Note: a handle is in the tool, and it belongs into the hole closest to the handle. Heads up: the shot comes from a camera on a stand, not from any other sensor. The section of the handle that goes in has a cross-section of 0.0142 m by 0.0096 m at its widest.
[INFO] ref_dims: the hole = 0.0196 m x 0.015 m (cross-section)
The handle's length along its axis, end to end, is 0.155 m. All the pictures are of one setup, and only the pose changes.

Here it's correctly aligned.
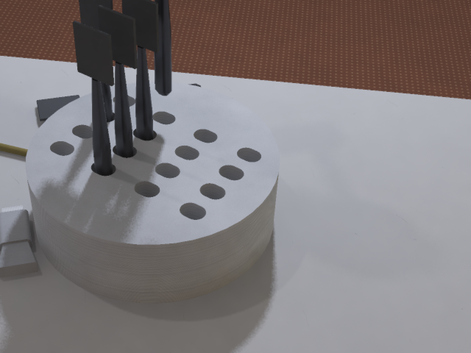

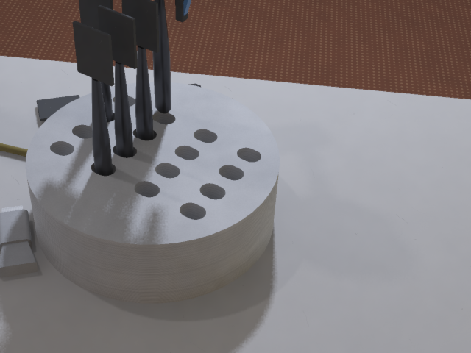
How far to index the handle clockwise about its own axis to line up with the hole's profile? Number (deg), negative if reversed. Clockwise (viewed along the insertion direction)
1

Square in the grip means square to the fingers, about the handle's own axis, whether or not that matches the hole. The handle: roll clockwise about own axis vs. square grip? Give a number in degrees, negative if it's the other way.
-1

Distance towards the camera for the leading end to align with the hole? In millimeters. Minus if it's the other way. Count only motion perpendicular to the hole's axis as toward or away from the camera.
9.0

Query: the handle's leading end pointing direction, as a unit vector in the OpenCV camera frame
[-0.03, 0.72, 0.70]

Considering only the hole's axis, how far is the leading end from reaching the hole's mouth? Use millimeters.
0.3 mm

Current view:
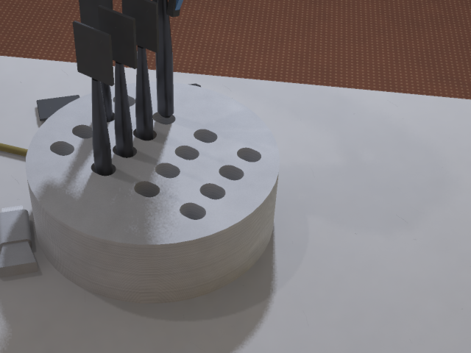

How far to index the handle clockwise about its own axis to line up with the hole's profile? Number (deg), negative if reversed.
0

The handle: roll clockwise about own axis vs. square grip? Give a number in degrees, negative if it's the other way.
-8

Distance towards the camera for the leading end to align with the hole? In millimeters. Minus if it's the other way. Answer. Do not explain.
1.3

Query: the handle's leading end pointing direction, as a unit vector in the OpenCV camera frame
[-0.04, 0.75, 0.66]

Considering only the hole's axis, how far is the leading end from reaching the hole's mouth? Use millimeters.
1.5 mm

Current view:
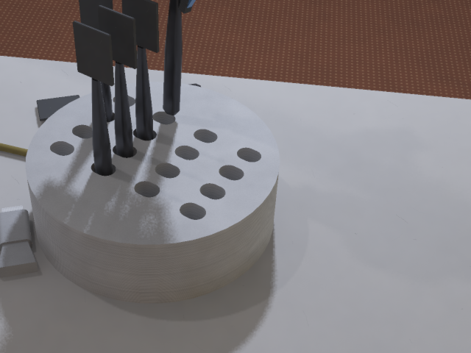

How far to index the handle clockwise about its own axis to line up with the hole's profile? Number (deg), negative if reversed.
8

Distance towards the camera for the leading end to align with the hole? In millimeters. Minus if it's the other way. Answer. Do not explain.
0.1

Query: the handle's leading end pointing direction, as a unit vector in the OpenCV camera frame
[-0.08, 0.81, 0.59]

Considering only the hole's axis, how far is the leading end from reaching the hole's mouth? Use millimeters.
4.7 mm

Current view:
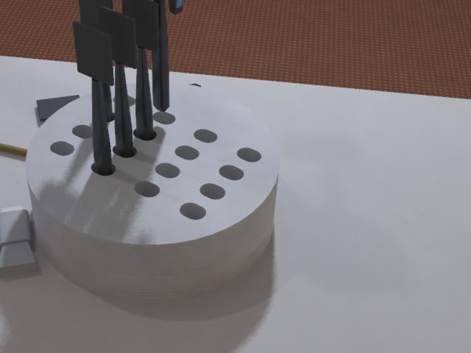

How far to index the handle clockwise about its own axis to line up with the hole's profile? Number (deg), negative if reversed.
-1

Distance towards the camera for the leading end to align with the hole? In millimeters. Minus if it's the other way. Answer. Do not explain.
-3.3

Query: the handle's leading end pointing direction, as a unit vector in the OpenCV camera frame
[-0.04, 0.75, 0.66]

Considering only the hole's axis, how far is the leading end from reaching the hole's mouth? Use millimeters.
11.3 mm
